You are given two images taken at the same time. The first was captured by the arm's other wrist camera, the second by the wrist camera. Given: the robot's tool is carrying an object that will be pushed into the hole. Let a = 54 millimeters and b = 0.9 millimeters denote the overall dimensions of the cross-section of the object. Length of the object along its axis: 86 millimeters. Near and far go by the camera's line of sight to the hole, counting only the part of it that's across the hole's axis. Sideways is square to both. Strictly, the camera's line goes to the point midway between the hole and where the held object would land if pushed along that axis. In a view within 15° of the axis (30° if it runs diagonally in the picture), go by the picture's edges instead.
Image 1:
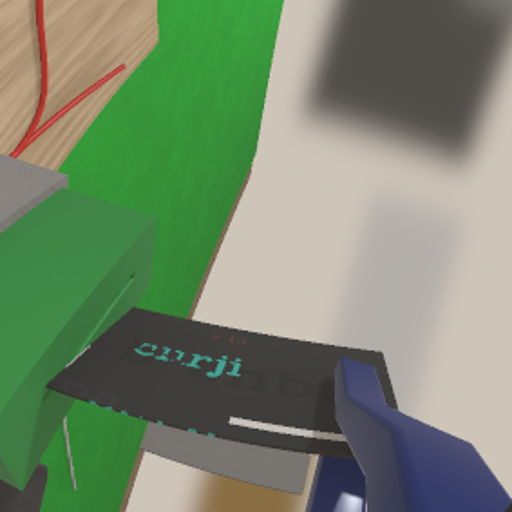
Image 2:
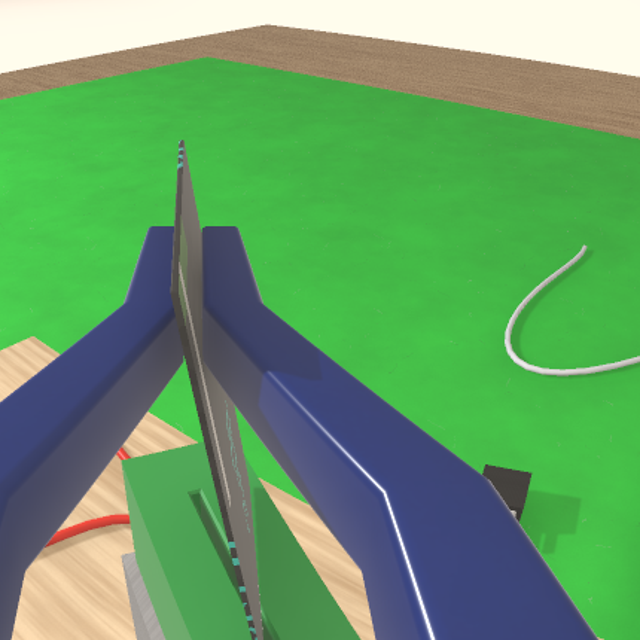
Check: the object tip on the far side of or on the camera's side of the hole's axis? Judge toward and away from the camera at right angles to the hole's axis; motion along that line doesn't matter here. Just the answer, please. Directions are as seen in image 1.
far side

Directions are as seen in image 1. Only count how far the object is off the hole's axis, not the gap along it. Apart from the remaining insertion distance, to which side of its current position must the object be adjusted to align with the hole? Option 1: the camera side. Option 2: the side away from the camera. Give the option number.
1

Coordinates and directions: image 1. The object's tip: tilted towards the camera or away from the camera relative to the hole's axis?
away

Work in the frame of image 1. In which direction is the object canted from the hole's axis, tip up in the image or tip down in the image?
down

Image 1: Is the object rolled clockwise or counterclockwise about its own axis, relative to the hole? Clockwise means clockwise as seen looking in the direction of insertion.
clockwise

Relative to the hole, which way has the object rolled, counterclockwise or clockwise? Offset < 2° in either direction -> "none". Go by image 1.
clockwise
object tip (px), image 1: (95, 340)
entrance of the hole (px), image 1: (93, 329)
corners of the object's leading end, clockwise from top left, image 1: (48, 381), (131, 308), (131, 310), (48, 384)
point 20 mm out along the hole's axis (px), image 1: (156, 353)
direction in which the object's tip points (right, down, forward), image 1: [-0.99, -0.16, -0.01]
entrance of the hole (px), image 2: (236, 575)
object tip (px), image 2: (255, 569)
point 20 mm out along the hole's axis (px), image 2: (235, 513)
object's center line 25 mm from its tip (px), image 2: (238, 492)
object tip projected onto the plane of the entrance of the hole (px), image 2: (255, 571)
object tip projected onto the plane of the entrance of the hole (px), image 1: (94, 339)

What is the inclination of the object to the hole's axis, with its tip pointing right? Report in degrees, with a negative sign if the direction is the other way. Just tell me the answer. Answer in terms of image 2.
7.1

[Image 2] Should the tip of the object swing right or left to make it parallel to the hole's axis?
left
